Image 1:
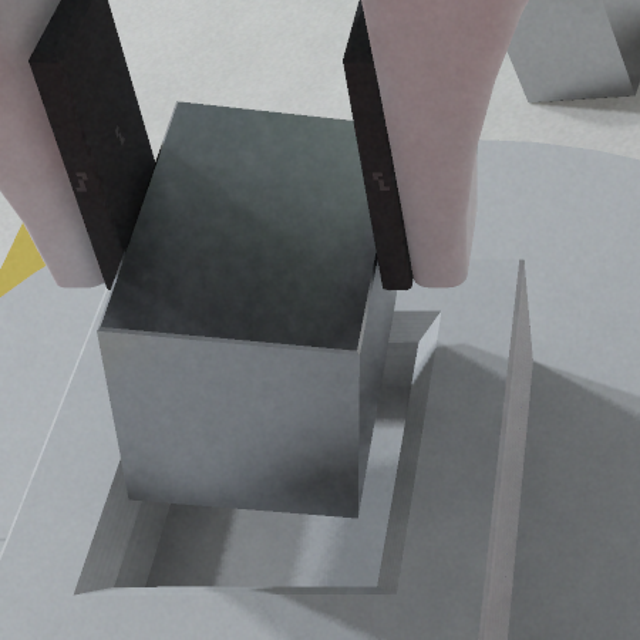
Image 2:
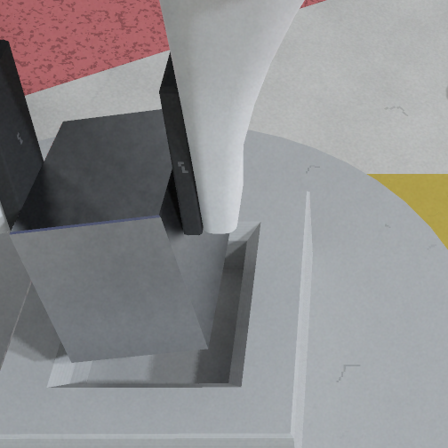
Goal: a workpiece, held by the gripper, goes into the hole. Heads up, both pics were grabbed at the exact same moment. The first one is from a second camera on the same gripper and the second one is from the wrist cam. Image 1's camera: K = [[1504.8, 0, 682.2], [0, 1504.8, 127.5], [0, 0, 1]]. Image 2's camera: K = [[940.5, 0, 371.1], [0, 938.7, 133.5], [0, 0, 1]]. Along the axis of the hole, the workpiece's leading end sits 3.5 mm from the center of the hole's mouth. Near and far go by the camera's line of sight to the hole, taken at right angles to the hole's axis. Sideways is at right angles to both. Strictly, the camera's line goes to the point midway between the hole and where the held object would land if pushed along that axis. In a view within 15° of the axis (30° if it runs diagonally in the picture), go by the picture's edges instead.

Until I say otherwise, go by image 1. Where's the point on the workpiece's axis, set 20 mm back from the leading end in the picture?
(262, 231)
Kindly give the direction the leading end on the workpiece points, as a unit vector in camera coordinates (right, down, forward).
[-0.16, 0.70, 0.69]
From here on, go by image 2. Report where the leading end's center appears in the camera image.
(156, 292)
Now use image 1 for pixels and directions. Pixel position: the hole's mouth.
(274, 440)
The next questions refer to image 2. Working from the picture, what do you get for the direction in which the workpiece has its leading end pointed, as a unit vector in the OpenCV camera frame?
[0.15, 0.81, 0.57]
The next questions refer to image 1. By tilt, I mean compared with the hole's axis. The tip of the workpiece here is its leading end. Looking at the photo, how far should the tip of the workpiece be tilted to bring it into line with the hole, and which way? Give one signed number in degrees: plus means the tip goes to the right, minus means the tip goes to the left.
6°
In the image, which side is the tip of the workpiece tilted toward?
Left
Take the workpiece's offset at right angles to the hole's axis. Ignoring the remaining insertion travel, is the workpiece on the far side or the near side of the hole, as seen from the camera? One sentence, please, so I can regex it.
It is on the far side.
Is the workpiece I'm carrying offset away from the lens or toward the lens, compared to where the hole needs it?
It's offset away from the lens.
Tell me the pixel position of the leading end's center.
(272, 391)
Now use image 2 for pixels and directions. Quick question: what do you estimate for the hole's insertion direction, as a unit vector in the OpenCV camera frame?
[-0.01, 0.77, 0.64]
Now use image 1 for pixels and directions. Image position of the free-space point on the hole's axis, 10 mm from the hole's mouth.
(252, 358)
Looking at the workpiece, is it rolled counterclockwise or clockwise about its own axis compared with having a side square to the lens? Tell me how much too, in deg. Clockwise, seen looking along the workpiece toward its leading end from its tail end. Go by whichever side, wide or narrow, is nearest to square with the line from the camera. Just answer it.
clockwise, 14 degrees
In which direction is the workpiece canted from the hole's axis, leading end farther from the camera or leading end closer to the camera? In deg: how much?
farther, 8 degrees
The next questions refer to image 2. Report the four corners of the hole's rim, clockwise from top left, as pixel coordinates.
(107, 231), (246, 231), (227, 373), (66, 374)
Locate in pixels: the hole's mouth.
(163, 297)
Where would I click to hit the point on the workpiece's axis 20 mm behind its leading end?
(110, 173)
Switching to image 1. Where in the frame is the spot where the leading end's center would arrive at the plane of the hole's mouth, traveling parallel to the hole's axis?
(279, 419)
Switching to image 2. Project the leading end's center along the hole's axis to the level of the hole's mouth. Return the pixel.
(160, 309)
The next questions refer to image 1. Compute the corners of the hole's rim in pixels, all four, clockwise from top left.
(188, 327), (416, 327), (373, 571), (107, 572)
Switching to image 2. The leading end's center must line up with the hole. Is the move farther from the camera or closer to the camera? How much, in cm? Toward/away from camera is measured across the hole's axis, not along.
farther, 0.21 cm
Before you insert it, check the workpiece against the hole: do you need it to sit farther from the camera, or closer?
Farther
